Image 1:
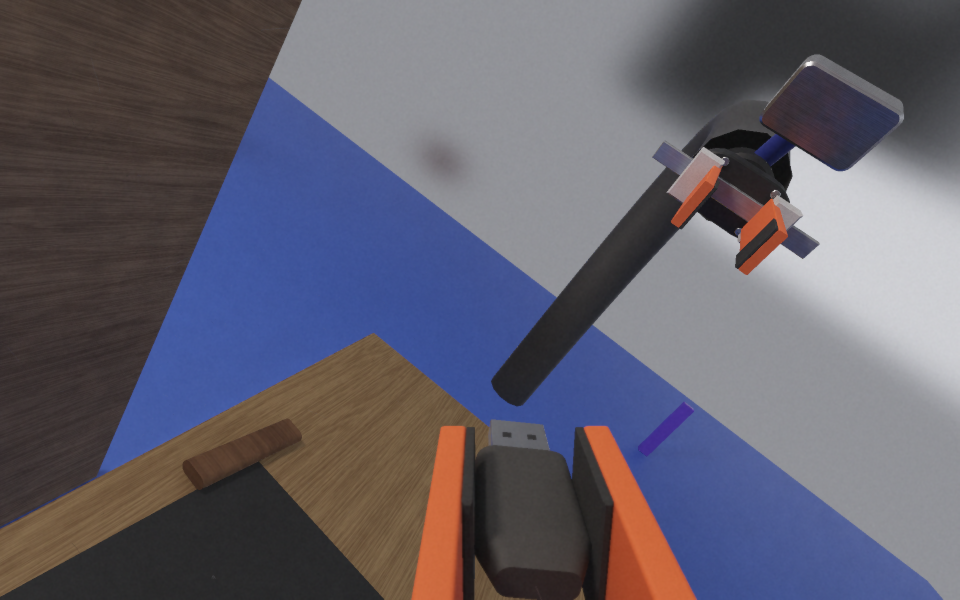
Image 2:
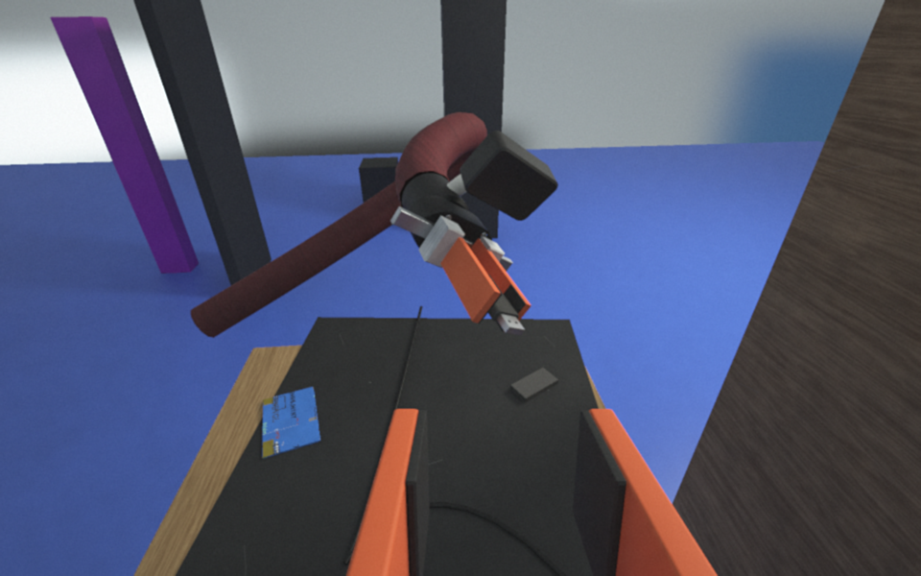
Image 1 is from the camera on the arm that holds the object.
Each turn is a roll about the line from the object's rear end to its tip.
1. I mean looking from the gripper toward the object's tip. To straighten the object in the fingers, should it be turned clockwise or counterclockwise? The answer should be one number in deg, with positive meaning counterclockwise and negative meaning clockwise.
6.9

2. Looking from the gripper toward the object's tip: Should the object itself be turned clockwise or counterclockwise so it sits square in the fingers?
counterclockwise

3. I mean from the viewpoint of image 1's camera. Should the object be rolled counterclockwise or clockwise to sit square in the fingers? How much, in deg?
counterclockwise, 6.9°
